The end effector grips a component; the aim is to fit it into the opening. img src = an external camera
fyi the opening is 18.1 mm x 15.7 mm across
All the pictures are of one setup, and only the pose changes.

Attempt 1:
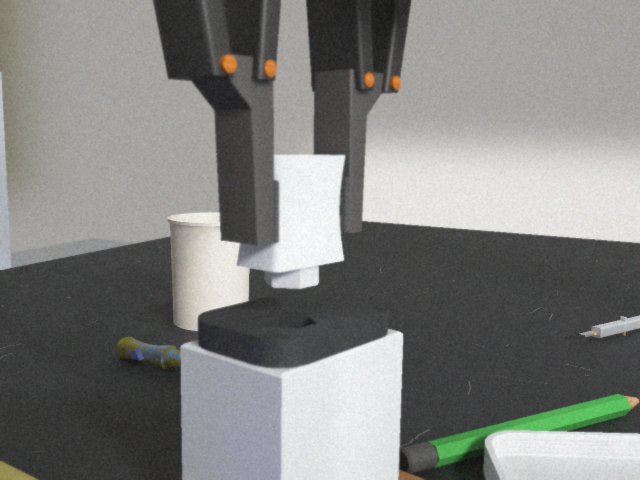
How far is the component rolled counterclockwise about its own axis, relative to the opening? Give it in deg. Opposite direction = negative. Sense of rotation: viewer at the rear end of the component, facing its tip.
-1

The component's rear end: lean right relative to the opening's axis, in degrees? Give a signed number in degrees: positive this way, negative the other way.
0

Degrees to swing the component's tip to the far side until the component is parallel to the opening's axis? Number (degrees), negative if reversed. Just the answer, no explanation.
1
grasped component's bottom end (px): [291, 283]

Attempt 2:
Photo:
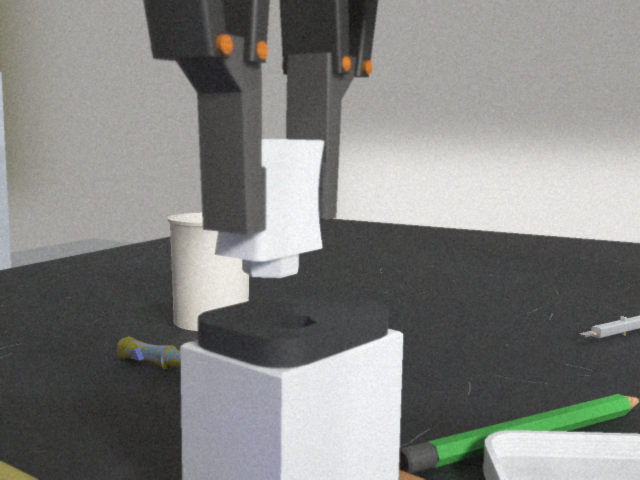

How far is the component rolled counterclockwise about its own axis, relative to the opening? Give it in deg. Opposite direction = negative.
5

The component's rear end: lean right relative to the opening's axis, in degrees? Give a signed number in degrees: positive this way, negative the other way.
0

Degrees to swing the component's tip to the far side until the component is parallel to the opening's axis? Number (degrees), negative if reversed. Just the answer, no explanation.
0
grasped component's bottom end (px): [269, 272]

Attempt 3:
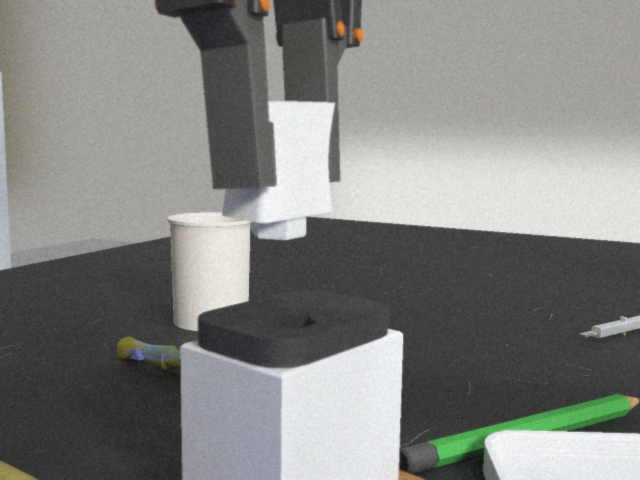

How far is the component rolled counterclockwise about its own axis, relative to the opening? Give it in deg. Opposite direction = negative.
-1

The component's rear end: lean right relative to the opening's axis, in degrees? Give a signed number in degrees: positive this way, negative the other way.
0

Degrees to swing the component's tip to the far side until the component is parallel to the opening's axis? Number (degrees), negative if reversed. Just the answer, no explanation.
-3
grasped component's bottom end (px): [278, 234]
